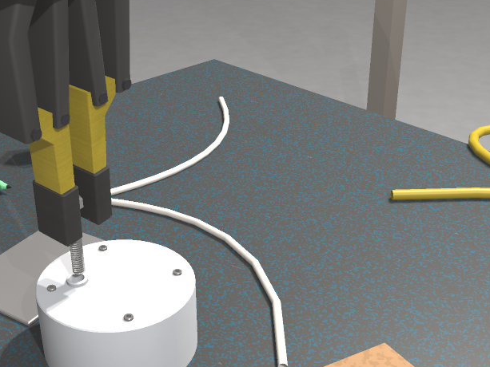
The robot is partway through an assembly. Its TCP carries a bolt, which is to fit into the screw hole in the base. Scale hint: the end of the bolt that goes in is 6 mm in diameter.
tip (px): [79, 271]
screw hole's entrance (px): [77, 277]
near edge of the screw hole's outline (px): [77, 281]
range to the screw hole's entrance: 35.6 cm
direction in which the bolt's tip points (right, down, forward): [0.07, 0.89, 0.46]
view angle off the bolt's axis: 57°
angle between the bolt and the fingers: 7°
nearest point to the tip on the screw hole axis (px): [76, 271]
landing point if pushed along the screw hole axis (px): [79, 277]
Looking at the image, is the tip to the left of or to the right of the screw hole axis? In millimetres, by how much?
right, 1 mm
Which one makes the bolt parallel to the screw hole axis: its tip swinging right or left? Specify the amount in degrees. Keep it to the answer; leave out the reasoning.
0°
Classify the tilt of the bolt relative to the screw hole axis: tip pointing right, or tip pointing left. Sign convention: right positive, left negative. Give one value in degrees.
0
